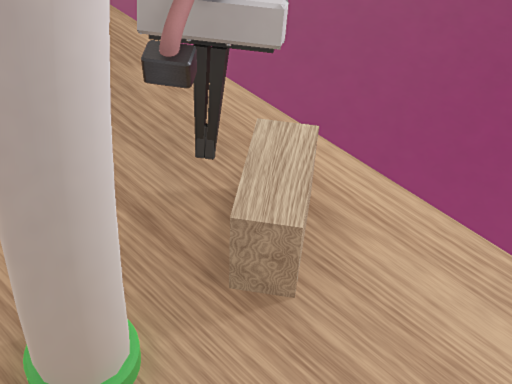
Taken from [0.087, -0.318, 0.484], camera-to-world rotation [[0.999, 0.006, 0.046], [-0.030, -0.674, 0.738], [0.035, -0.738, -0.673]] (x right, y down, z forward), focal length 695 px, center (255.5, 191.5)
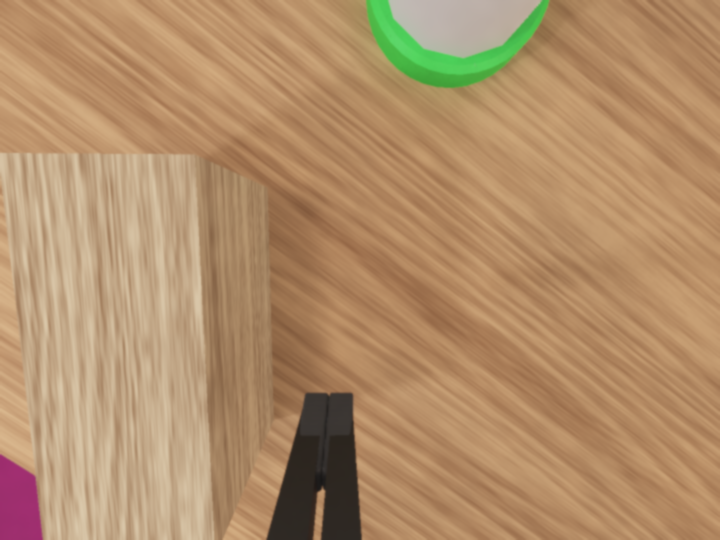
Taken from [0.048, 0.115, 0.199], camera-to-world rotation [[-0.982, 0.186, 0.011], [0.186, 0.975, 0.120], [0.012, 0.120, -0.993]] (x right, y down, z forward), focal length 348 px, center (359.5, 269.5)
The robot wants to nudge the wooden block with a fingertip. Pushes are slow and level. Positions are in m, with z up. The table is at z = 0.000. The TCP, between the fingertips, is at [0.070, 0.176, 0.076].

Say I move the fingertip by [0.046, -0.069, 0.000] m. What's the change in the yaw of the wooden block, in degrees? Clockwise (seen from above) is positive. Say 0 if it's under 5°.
-21

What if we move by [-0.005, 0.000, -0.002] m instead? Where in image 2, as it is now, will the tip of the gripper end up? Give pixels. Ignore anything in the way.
[343, 396]

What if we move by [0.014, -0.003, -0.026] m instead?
[301, 371]
